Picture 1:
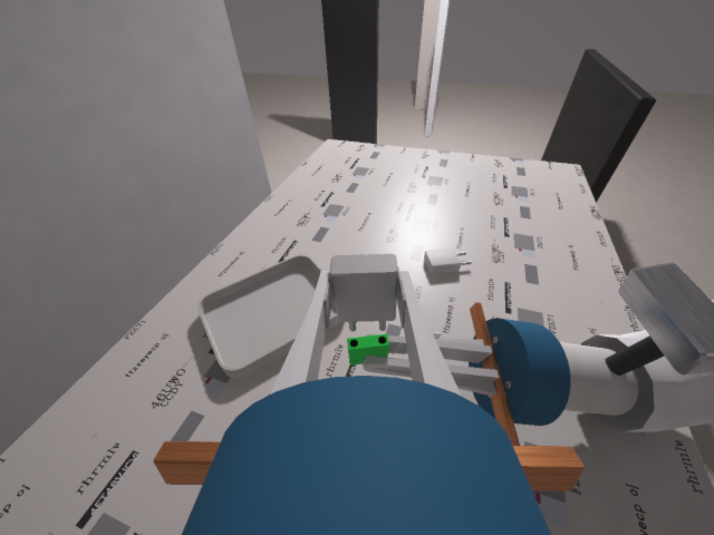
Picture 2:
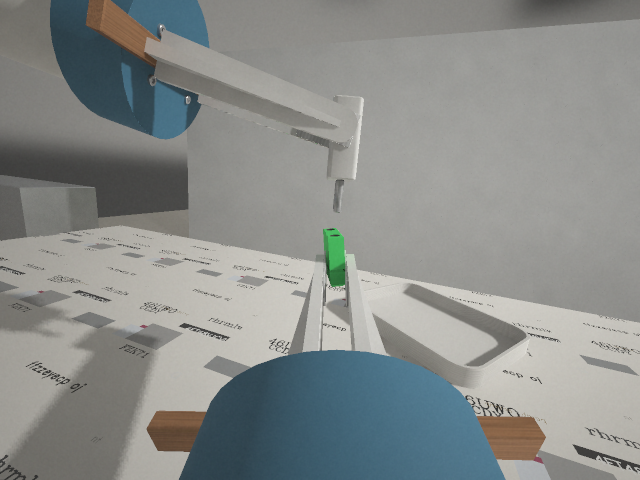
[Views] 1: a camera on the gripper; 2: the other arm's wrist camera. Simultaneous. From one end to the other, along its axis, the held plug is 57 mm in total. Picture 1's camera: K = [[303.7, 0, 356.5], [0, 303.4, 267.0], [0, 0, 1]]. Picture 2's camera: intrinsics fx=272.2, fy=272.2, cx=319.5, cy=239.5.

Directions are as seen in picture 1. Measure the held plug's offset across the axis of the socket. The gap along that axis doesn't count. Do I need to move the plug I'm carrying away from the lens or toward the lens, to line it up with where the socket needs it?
I need to move it toward the lens.
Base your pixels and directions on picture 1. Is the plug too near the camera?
No
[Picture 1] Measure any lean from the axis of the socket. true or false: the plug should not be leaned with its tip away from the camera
false
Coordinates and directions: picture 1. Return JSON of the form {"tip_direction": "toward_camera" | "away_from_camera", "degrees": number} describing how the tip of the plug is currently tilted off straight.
{"tip_direction": "toward_camera", "degrees": 8.2}
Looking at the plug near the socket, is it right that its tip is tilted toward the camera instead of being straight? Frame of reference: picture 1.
Yes
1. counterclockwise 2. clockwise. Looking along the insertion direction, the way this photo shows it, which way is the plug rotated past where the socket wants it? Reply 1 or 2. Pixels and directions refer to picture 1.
2
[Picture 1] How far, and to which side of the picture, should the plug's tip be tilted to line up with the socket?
2.7° to the left
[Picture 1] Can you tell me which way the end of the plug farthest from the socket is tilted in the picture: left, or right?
Left
